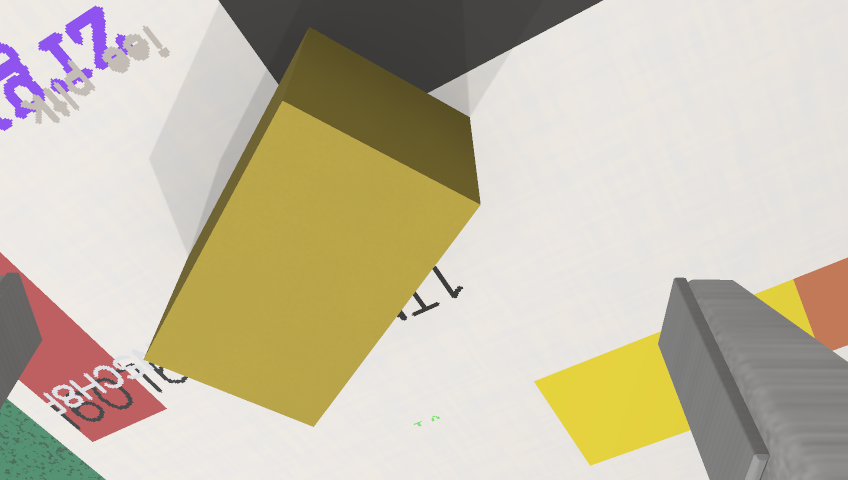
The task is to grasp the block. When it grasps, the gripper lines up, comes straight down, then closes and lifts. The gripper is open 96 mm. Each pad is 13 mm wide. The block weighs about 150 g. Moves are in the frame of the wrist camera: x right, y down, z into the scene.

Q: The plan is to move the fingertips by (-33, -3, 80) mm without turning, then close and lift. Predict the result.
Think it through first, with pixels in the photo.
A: Open fingertips: (62, 266) and (438, 269)
Their height above the table: 25 mm
Way in: clear.
The fingers overlap it by 19 mm from their tips.
Width at the pads: 57 mm
Once gripped, the pads press on it about 20° from head-on.
Weight: about 150 g
Center of mass: (311, 234), 10 mm horizontally from the middle of where it's gripped
The pads can hold that.
Answer: It's held firmly, and lifts cleanly.

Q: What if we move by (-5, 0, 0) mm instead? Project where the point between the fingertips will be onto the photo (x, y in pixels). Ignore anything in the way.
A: (315, 308)

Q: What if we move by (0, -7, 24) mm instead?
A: (362, 261)
